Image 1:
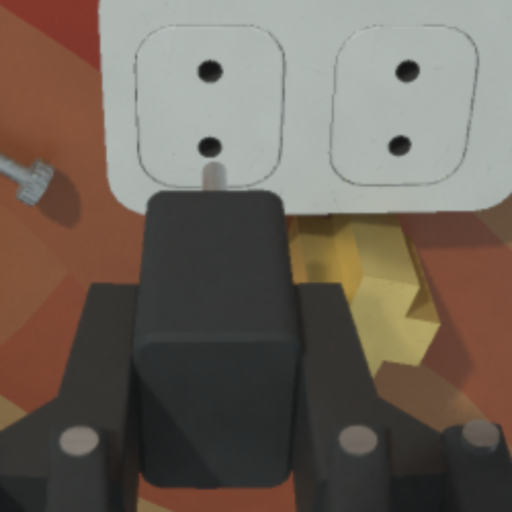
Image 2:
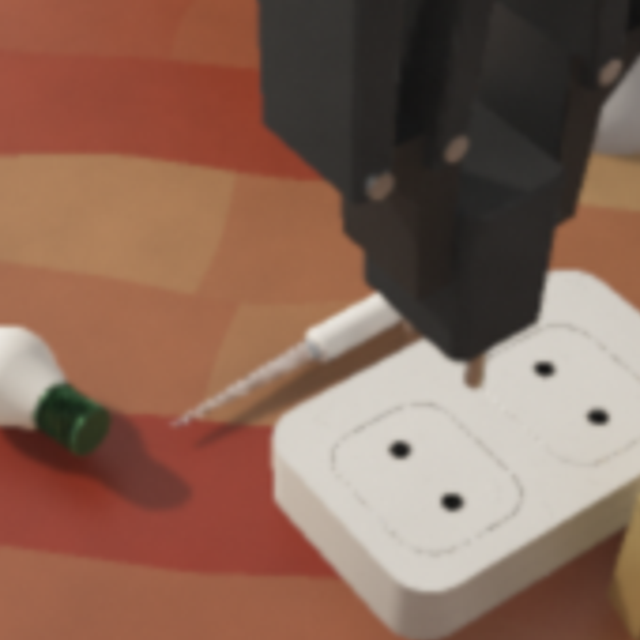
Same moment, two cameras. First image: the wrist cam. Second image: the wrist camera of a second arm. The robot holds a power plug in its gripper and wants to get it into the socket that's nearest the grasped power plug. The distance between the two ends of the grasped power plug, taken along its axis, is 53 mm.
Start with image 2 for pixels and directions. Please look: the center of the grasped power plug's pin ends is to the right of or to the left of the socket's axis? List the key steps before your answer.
Leading end at x=443, y=355, socket at x=425, y=475
Gap along the axis ≈ 40.2 mm
Pushed straight in, it lands at x=428, y=478
Its miss has a component of 3.2 px to the right
Scale that way ≈ 4.39 px/mm
Offset = 3.2 / 4.39 = 0.7 mm
=> Right

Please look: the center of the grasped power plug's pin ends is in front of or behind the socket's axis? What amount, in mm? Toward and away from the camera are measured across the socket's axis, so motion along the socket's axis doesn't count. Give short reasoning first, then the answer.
Image 2: leading end at x=443, y=355, socket at x=425, y=475
Image 1: leading end at x=214, y=214, socket at x=210, y=110
Let g be the gap along the axis, d the offset away from image 2's camera, and s the offset to the right in image 2
s ≈ 0.7 mm
In image 2 it looks 25.1 mm out along the axis: 0.64 g + 0.77 d = 25.1
In image 1 it looks 19.3 mm out along the axis: 0.46 g - 0.62 d + 0.64 s = 19.3
Solving: g = 40.1 mm, d = -0.7 mm
=> In front, 0.7 mm

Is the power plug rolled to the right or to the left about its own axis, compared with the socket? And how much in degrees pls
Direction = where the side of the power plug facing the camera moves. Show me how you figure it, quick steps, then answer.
Across its leading end, its midline runs from x=435, y=359 to x=451, y=351
Matched to the socket, that would run from x=435, y=359 to x=451, y=351
So it's rolled about 0°
=> 0°
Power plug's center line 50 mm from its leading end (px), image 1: x=216, y=406
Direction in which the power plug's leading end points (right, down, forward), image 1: [0.00, -0.48, 0.88]
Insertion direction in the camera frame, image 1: [-0.01, -0.48, 0.88]
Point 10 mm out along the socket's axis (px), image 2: x=429, y=447
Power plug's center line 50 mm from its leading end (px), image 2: x=464, y=162
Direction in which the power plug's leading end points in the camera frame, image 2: [0.05, 0.58, 0.81]
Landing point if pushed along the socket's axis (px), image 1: x=210, y=114

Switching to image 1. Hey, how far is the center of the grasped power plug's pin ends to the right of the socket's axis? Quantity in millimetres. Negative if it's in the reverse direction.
0.0
